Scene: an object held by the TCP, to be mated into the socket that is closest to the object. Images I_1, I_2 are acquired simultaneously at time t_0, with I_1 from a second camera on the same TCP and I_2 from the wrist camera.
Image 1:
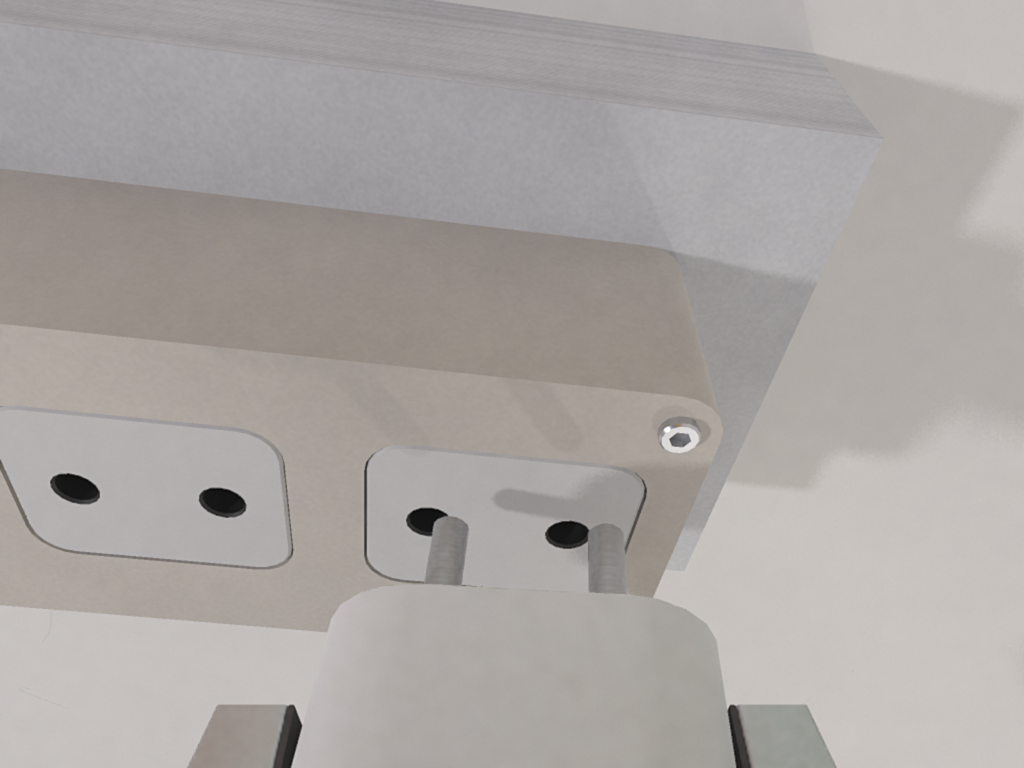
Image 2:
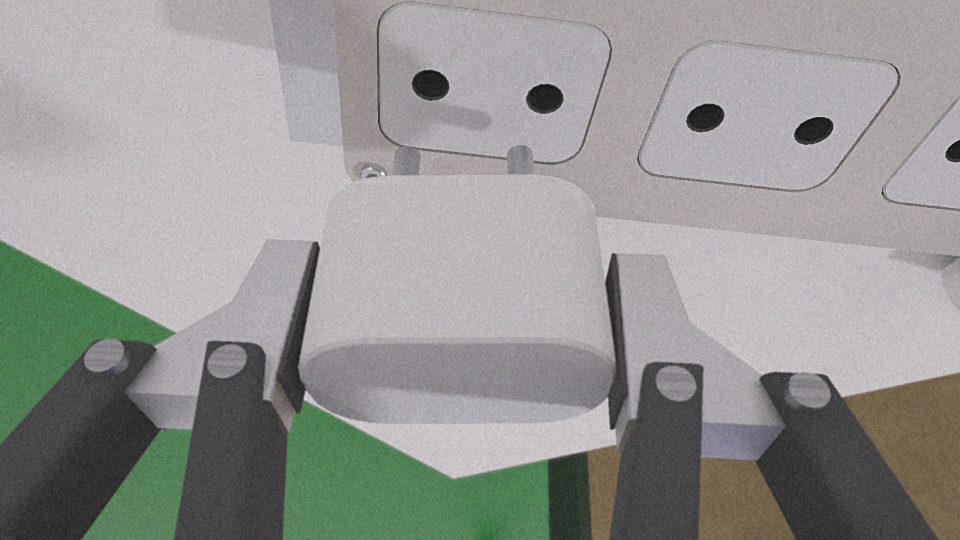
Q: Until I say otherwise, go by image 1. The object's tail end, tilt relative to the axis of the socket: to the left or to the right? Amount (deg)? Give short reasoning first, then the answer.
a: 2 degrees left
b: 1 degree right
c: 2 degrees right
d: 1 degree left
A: Tip at [528, 528]
20 mm back along its center line: [519, 681]
If it were straight, that would be at [527, 682]
The difference has a component of 8.1 px to the left
At about 9.62 px/mm, that's 8.1 / 9.62 = 0.8 mm
Its tail end leans asin(0.8 / 20) = 2° that way, so its tip points to the right
=> a

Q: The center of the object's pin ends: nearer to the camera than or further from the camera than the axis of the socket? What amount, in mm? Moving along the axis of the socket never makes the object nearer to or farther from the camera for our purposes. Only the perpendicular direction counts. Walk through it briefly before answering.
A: Image 1: tip at [528, 528], socket at [498, 528]
Image 2: tip at [463, 152], socket at [488, 92]
Let g be the gap along the axis, d the offset away from image 1's camera, and s the offset to the right in image 1
s ≈ 3.8 mm
In image 1 it looks -0.2 mm out along the axis: 0.79 g + 0.62 d - 0.01 s = -0.2
In image 2 it looks 10.1 mm out along the axis: 0.62 g - 0.79 d + 0.03 s = 10.1
Solving: g = 6.0 mm, d = -7.9 mm
=> 7.9 mm nearer

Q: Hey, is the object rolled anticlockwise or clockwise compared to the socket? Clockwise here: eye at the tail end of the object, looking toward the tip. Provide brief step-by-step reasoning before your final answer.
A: Across its tip, its midline runs from [435, 523] to [622, 533]
Matched to the socket, that would run from [435, 516] to [621, 540]
So it's rolled about 7° anticlockwise
=> anticlockwise
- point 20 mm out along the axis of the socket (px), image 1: [493, 665]
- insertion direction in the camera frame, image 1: [0.02, -0.66, 0.75]
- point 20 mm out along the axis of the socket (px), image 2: [483, 179]
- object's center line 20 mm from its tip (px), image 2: [461, 245]
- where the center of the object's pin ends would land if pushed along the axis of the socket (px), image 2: [465, 128]
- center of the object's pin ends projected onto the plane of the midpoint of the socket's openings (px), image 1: [528, 490]

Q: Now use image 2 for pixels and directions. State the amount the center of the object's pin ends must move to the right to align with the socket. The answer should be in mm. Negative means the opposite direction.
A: 3.3

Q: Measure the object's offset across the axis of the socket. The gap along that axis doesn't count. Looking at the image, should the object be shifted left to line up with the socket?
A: No

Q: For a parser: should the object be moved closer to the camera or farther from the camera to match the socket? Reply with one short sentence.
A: It should be moved closer to the camera.
